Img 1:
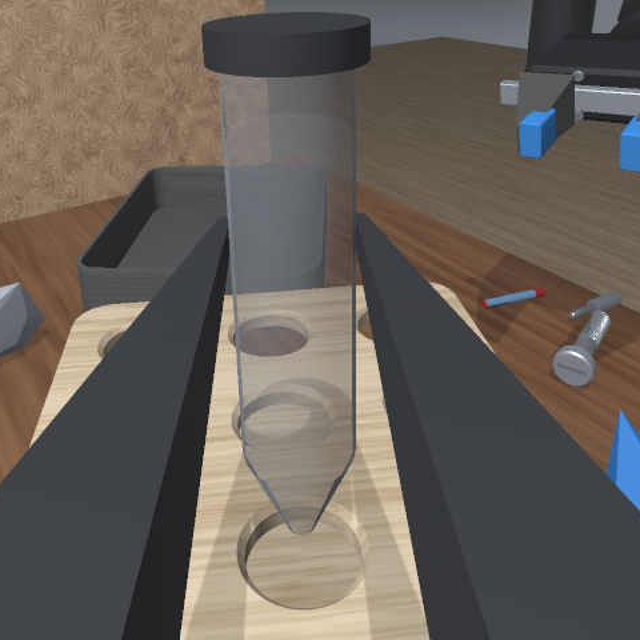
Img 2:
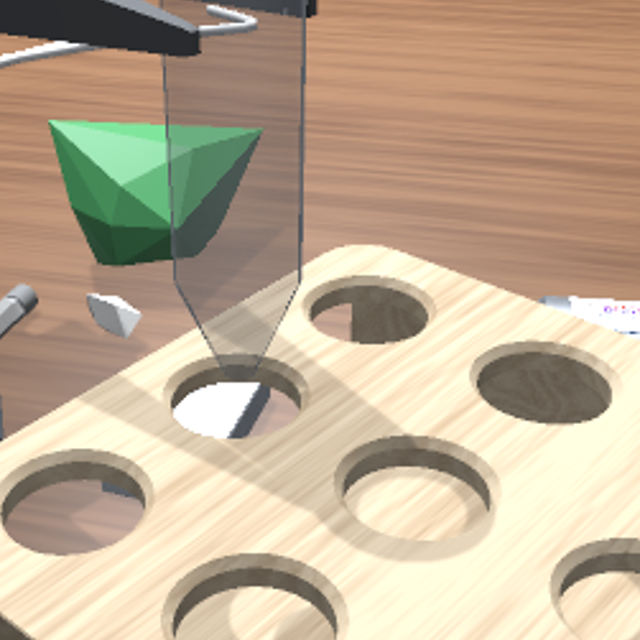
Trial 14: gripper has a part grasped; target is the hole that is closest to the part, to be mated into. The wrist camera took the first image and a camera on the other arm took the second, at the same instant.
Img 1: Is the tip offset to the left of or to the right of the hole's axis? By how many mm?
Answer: 0 mm

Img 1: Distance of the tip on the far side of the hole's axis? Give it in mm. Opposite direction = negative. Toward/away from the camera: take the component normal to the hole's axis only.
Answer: 1
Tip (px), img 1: (301, 524)
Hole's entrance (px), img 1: (303, 547)
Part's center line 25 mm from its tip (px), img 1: (299, 444)
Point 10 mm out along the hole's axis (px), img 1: (302, 517)
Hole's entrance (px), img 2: (235, 393)
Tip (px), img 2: (239, 372)
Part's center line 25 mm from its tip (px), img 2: (237, 276)
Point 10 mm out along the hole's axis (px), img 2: (235, 357)
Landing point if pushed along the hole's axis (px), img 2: (240, 395)
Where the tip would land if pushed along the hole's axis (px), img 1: (302, 543)

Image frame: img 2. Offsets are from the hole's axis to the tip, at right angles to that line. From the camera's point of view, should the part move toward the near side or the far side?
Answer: Toward the far side.

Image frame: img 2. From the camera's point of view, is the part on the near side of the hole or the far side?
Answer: The near side.
